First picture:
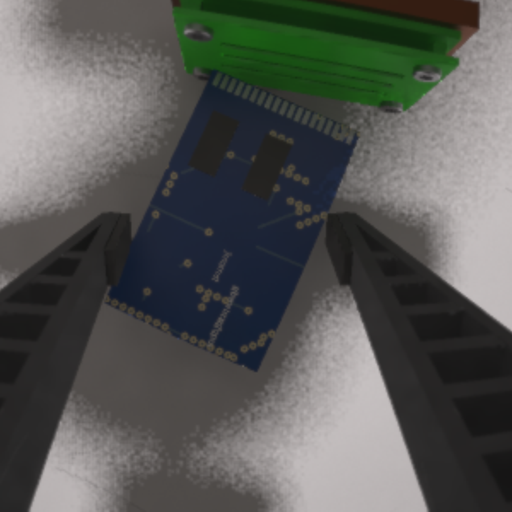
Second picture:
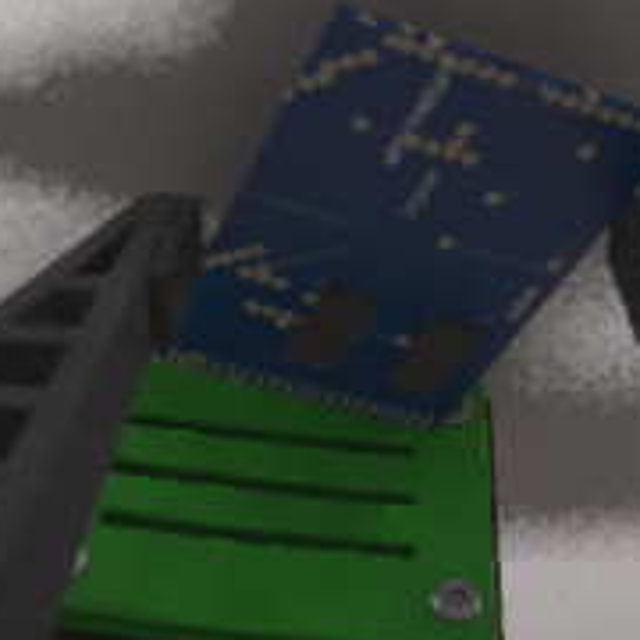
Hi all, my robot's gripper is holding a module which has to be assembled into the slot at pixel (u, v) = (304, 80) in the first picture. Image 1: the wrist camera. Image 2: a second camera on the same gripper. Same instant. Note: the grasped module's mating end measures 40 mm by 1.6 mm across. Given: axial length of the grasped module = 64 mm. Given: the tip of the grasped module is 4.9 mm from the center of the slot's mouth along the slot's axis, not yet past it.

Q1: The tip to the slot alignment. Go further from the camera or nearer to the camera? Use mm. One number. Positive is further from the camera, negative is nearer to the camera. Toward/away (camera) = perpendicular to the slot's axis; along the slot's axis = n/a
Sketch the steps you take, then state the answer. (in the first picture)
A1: The first picture: tip at (287, 100), slot at (304, 80)
The second picture: tip at (296, 394), slot at (266, 433)
Let g be the gap along the axis, d the offset away from the first picture's camera, and s the offset to the right in the first picture
s ≈ -3.5 mm
In the first picture it looks 5.7 mm out along the axis: 0.96 g + 0.29 d = 5.7
In the second picture it looks 5.9 mm out along the axis: 0.54 g + 0.83 d - 0.12 s = 5.9
Solving: g = 4.9 mm, d = 3.4 mm
=> -3.4

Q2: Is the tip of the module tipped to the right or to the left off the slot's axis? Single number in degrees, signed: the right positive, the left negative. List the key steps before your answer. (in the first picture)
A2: Tip at (287, 100)
50 mm back along its center line: (203, 287)
If it were straight, that would be at (252, 302)
The difference has a component of 50.6 px to the left
At about 4.21 px/mm, that's 50.6 / 4.21 = 12.0 mm
Its tail end leans asin(12.0 / 50) = 14° that way, so its tip points to the right
=> +14
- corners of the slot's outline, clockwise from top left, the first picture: (223, 65), (385, 93), (383, 95), (223, 67)
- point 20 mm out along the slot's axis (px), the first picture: (292, 160)
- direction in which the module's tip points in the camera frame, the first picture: [0.41, -0.88, 0.23]
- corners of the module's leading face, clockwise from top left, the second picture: (154, 350), (431, 423), (431, 433), (153, 360)
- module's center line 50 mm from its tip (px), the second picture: (460, 156)
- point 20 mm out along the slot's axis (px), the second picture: (282, 347)
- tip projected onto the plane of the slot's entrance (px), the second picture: (292, 414)
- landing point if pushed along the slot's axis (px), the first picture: (290, 82)

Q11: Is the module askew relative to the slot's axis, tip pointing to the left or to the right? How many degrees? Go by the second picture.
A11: left, 14 degrees

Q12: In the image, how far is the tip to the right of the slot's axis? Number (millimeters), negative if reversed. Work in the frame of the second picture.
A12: +2.9
